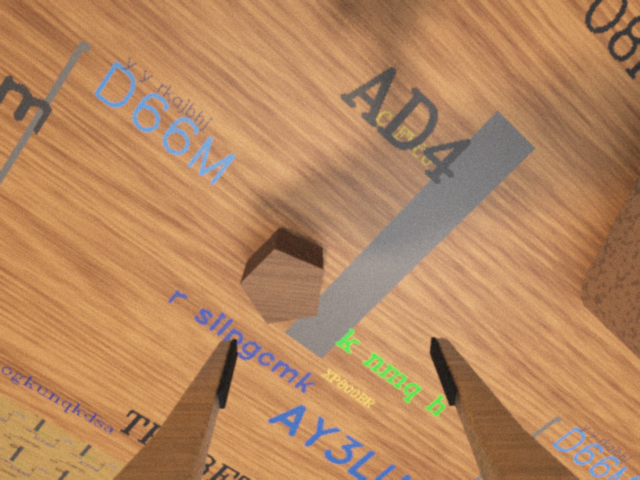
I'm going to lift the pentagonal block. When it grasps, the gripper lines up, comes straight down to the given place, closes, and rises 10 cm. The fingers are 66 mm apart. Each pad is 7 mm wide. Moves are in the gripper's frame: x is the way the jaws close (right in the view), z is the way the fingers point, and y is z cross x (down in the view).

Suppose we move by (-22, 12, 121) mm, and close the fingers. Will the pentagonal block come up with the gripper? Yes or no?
No
